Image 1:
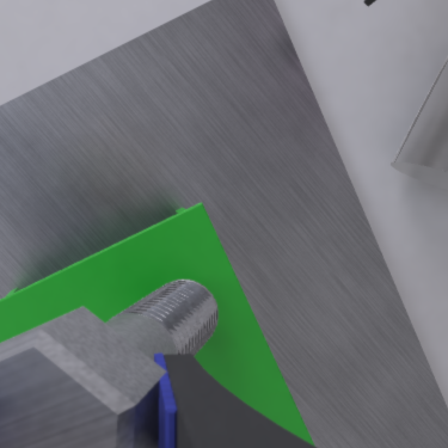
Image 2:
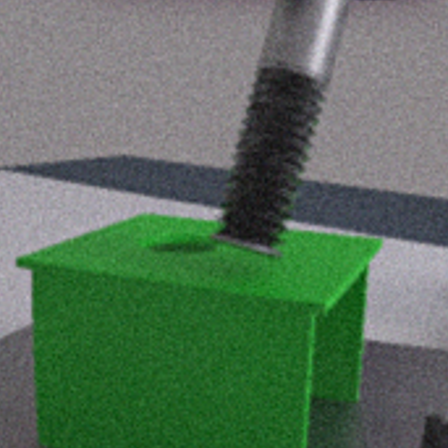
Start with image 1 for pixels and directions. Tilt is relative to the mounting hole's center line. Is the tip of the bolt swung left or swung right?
It's swung right.
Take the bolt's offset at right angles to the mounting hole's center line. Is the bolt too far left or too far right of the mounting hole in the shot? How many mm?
Right, 16.5 mm
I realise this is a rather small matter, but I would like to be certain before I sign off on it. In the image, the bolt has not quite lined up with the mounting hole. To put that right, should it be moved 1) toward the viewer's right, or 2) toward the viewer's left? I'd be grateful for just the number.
2
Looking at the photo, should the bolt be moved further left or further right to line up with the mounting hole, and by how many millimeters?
Further left, 16.5 mm
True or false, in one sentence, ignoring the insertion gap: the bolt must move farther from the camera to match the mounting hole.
True, it must move farther from the camera.
